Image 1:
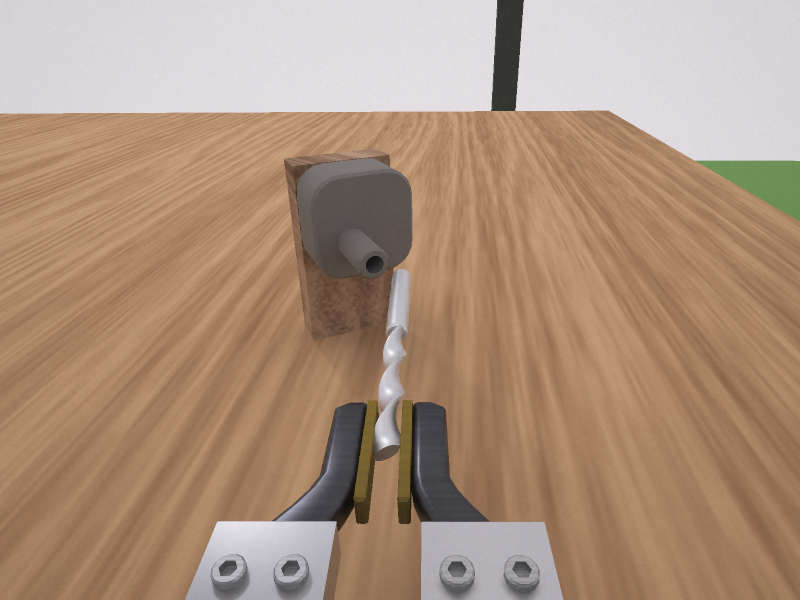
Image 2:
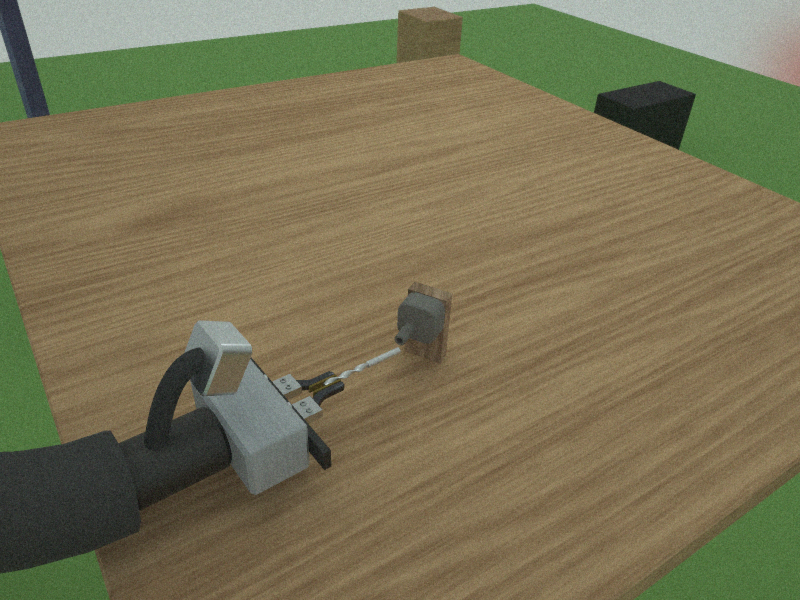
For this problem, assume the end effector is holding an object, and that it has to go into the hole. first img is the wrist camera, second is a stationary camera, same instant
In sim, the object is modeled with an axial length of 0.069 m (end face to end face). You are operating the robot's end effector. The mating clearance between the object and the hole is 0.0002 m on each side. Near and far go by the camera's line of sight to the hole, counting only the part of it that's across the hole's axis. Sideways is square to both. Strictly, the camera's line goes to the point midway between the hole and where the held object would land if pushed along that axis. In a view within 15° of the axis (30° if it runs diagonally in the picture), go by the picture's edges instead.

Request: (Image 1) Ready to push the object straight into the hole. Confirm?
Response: No. Swing the object's rear end 20° up in the image and 18° away from the camera, pivoting on its leading end. Shift the object 3 mm down in the image and 4 mm towards the camera. Then guide it straight in.
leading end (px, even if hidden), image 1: (401, 276)
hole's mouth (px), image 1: (374, 264)
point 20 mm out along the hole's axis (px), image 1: (402, 291)
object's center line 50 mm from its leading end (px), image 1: (392, 382)
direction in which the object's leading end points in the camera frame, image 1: [0.03, -0.46, 0.89]
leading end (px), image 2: (399, 350)
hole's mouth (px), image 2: (399, 340)
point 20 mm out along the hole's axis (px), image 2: (388, 355)
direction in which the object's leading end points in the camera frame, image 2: [0.79, -0.33, 0.51]
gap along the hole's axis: 10 mm
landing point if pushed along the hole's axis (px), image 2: (404, 343)
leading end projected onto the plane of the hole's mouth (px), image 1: (388, 264)
